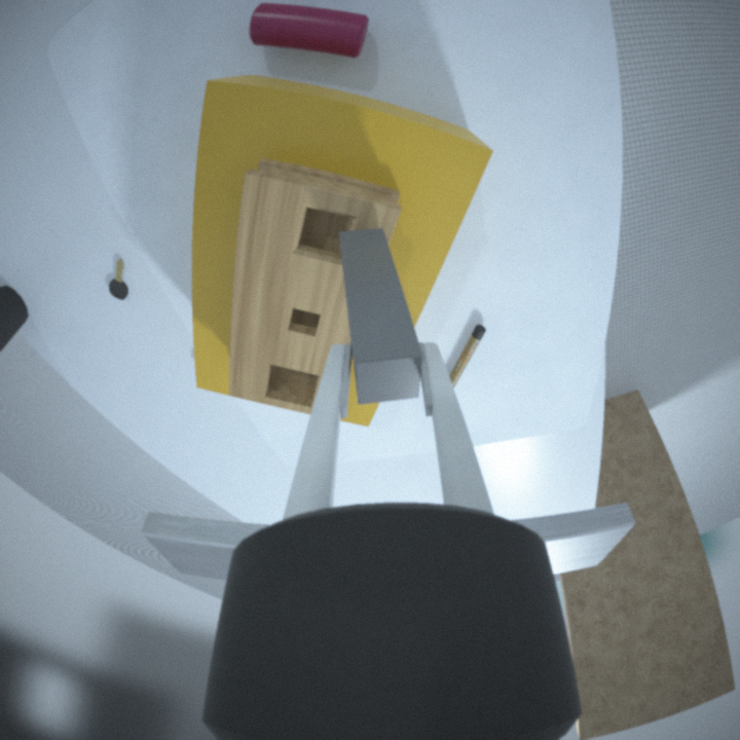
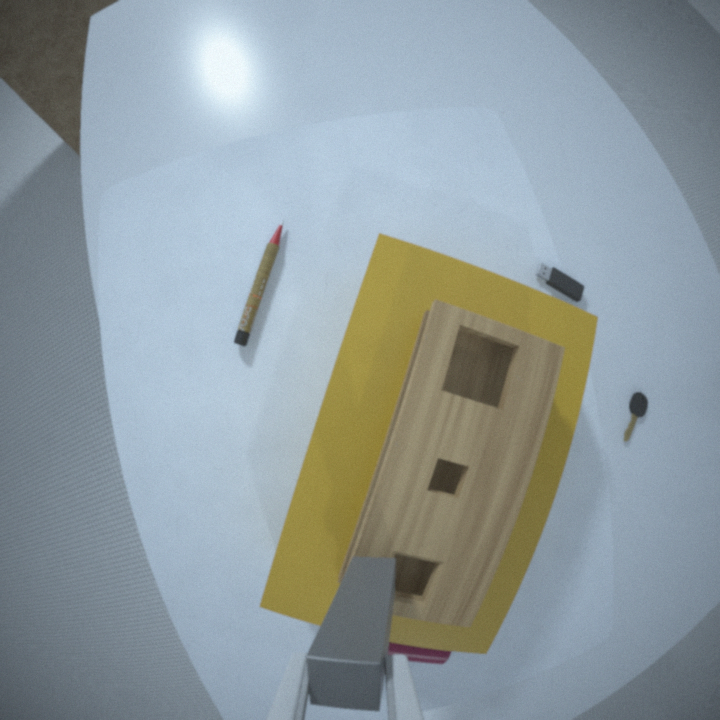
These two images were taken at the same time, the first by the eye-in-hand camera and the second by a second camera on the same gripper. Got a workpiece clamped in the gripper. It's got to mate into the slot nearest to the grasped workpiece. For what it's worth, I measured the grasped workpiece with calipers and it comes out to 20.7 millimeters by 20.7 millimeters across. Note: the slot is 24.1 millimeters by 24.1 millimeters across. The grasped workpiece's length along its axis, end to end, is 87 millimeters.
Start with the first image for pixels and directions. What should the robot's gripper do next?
Swing the workpiece's tail end 9 deg left, pivoting on its tip. Roll it 18 deg clockwise, as seen from its tail end. Shift the workpiece 19.6 mm left. Then guide it straight in.
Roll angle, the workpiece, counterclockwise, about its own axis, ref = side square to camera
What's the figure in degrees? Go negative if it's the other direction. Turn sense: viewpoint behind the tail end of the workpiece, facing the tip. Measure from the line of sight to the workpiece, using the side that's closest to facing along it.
-7
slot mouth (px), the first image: (323, 235)
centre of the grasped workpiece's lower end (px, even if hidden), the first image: (361, 248)
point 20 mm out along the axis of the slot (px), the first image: (317, 253)
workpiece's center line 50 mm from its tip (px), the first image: (374, 310)
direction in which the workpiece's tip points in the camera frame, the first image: [-0.12, -0.72, 0.68]
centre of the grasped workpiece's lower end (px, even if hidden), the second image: (374, 575)
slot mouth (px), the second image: (410, 580)
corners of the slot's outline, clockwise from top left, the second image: (395, 554), (440, 564), (424, 603), (380, 594)
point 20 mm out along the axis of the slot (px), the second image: (416, 598)
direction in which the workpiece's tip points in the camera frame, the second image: [0.12, 0.16, 0.98]
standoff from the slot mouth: 4.1 mm
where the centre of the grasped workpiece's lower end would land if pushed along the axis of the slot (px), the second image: (373, 572)
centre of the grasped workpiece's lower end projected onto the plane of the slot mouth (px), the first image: (362, 244)
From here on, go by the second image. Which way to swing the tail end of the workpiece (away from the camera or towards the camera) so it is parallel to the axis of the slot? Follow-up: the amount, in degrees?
away, 5 deg
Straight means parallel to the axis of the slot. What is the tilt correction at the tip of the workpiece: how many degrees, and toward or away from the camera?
5° toward the camera
